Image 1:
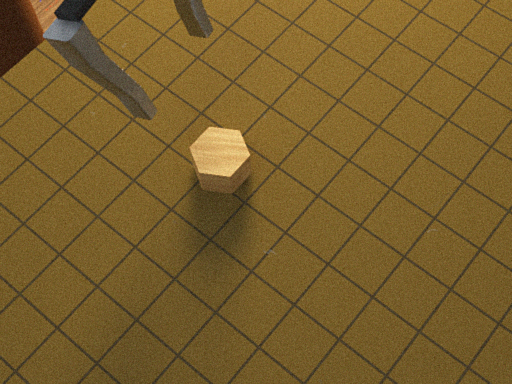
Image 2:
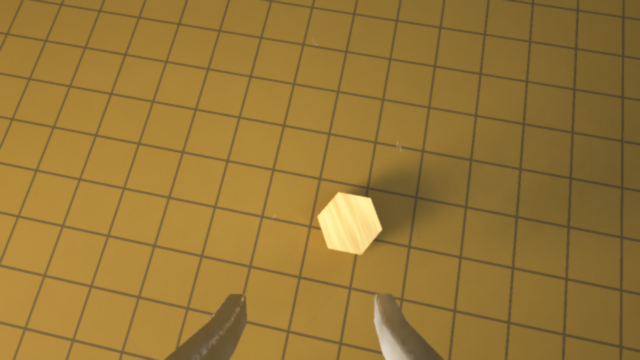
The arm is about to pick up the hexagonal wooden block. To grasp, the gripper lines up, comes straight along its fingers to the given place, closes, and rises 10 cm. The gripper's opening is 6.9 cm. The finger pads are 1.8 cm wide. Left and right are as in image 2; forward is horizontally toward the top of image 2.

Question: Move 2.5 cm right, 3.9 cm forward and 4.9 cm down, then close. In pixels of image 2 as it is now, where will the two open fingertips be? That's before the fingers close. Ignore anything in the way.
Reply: (300, 236) and (396, 235)

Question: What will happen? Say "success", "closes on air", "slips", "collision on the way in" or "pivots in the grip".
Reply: success

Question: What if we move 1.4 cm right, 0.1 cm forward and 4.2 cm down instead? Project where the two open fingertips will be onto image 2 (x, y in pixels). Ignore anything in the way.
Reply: (283, 293) and (385, 293)

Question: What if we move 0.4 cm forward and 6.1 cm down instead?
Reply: (268, 285) and (361, 284)
